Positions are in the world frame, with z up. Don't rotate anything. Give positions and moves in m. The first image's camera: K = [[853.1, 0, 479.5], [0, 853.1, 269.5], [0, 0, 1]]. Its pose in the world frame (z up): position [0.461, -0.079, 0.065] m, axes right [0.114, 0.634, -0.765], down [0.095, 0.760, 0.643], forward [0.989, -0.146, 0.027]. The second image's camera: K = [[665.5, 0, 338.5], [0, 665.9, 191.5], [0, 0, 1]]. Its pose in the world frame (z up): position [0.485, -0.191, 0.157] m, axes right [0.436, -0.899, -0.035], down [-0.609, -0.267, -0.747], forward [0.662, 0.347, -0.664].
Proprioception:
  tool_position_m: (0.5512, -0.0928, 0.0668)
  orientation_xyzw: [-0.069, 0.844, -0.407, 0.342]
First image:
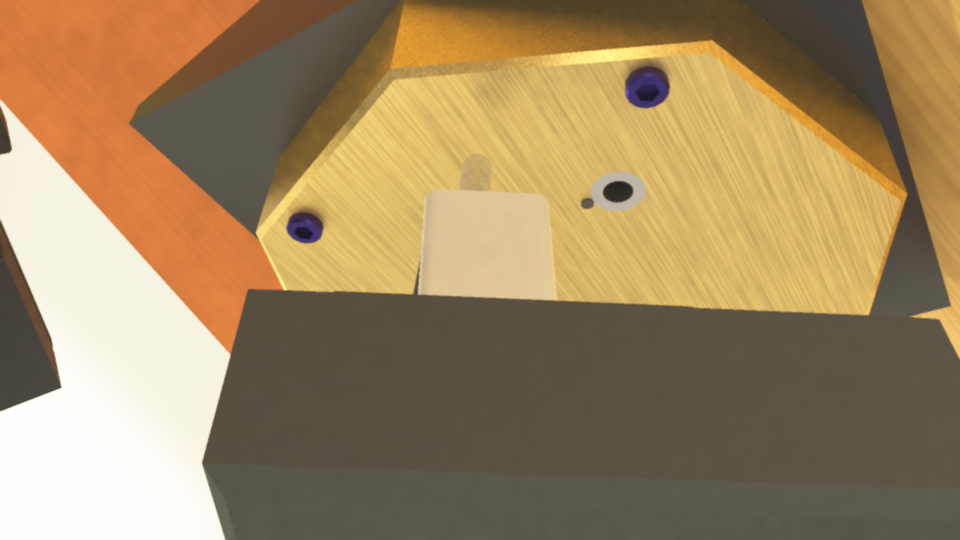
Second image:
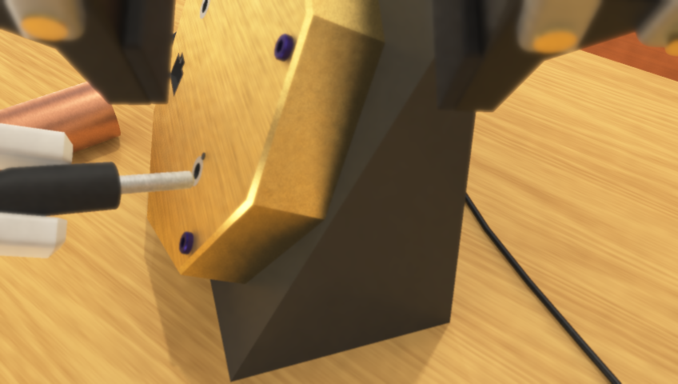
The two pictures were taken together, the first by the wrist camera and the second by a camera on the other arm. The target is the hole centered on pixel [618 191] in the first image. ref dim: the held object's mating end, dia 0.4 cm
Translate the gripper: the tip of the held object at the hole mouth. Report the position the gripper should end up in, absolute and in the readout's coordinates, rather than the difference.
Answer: (0.5676, -0.0797, 0.0524)

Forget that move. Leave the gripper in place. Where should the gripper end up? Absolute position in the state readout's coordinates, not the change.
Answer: (0.5512, -0.0928, 0.0668)
